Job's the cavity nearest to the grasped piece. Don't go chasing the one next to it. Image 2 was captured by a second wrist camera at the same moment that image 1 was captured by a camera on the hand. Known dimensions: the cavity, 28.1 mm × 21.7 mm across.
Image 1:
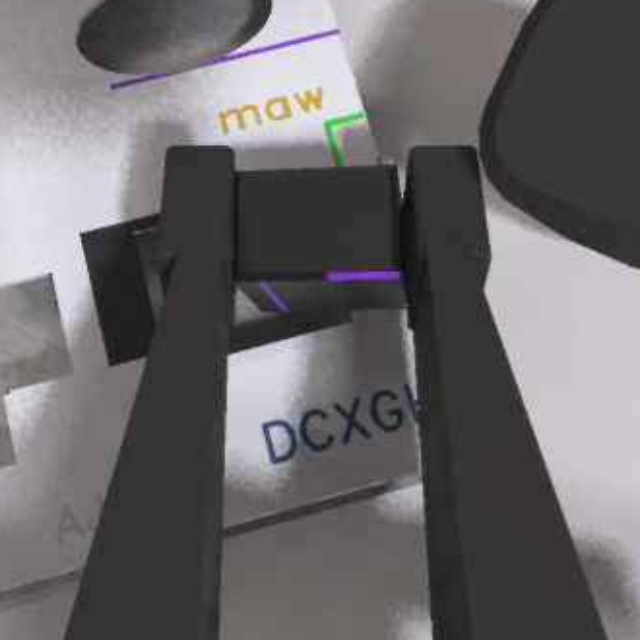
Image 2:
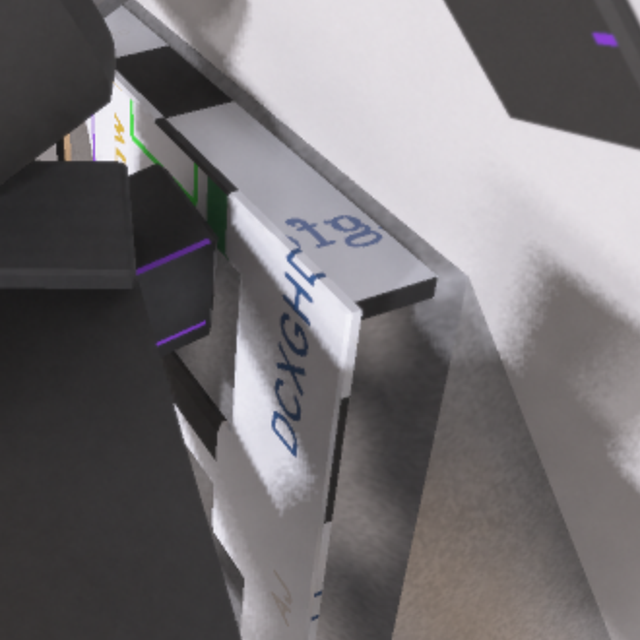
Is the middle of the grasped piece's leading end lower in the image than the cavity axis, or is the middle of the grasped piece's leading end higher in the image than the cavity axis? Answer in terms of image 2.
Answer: Higher
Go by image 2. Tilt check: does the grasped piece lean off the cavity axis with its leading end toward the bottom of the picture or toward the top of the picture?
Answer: Up
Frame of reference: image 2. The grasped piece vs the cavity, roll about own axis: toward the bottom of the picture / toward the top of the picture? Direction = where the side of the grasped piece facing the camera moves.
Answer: Down
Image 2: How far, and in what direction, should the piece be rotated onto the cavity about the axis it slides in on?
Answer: 15 degrees counterclockwise
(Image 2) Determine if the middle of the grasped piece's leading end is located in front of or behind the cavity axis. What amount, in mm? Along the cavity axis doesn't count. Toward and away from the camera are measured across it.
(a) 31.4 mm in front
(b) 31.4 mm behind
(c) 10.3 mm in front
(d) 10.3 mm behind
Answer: c
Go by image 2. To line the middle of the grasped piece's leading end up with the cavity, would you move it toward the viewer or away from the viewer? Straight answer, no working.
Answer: Away
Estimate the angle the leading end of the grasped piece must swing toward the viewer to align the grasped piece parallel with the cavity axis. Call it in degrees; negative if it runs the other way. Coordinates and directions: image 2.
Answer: -4
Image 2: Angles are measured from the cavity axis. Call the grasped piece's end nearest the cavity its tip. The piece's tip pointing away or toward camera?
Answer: toward
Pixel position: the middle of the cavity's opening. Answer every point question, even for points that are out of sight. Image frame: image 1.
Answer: (242, 275)
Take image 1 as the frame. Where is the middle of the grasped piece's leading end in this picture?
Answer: (333, 262)
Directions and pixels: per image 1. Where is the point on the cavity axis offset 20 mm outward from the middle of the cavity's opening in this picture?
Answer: (236, 236)
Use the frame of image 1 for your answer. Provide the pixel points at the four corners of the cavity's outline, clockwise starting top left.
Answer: (133, 231), (314, 184), (354, 320), (166, 370)
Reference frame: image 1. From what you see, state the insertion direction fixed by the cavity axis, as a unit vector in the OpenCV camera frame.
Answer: [0.00, 0.31, 0.95]
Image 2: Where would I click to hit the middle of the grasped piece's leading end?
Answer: (190, 248)
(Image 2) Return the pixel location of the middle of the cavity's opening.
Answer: (193, 314)
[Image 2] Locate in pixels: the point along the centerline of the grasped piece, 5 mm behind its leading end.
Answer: (156, 263)
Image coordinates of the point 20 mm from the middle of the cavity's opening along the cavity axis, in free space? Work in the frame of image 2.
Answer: (61, 353)
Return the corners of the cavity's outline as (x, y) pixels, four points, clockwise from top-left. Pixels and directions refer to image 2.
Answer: (159, 192), (235, 275), (226, 435), (159, 345)
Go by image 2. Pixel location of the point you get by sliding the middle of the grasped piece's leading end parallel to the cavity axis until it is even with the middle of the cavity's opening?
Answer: (202, 245)
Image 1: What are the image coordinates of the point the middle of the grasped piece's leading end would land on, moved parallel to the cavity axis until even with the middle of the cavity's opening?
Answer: (333, 265)
